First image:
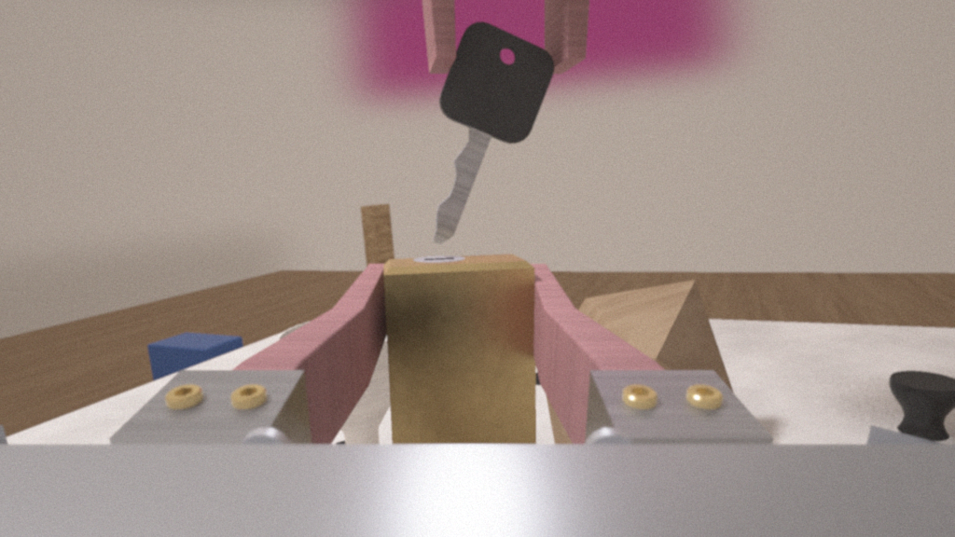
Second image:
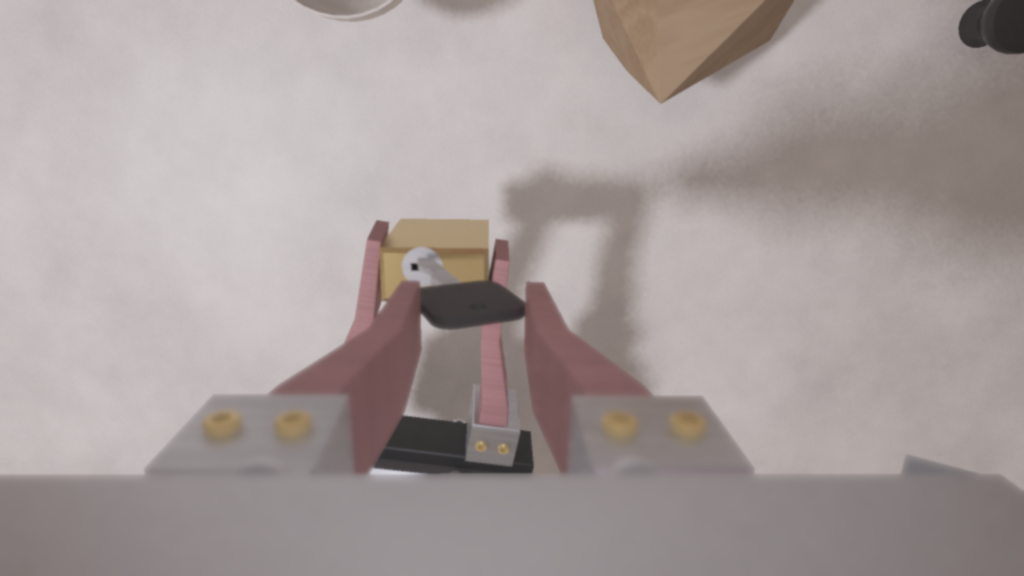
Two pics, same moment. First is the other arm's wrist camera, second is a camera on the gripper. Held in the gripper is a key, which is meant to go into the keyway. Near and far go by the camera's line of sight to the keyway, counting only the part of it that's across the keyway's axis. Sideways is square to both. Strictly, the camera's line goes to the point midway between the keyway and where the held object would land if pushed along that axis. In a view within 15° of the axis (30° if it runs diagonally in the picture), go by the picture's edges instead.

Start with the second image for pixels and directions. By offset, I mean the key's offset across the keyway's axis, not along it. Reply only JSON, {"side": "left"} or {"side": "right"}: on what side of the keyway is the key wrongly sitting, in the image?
{"side": "left"}
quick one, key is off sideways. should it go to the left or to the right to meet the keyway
to the right
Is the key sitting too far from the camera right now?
No
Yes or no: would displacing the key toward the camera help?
No
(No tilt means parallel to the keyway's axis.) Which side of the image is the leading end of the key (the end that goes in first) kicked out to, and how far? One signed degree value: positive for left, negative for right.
21.2°
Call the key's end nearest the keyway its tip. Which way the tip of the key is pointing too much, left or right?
It points too much to the left.
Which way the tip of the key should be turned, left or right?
It should be turned to the right.
